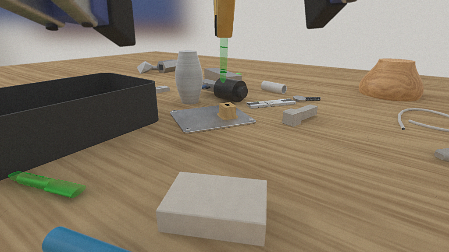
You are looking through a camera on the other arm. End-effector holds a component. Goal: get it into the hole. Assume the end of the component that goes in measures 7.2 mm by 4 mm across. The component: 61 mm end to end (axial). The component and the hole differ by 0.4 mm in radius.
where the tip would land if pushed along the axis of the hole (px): [222, 105]

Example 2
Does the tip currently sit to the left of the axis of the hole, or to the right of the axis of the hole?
left

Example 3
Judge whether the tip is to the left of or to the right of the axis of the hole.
left
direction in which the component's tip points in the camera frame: [-0.02, 0.90, 0.44]
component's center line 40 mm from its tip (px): [223, 45]
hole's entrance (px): [227, 104]
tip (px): [223, 82]
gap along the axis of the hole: 28 mm
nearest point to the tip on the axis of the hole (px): [227, 81]

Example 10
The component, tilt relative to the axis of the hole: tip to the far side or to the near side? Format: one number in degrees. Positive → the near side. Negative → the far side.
-4

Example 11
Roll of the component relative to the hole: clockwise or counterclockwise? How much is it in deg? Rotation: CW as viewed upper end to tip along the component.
Unclear from this view: somewhere between 9 degrees clockwise and 65 degrees counterclockwise. A closer look or another angle would help.

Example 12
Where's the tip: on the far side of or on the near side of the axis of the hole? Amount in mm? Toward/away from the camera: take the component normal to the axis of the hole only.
Can't tell exactly from this view: probably between 16 mm to the near side and 1 mm to the far side. A closer look or another angle would help.
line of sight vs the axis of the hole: 73 degrees
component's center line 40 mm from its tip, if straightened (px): [223, 45]
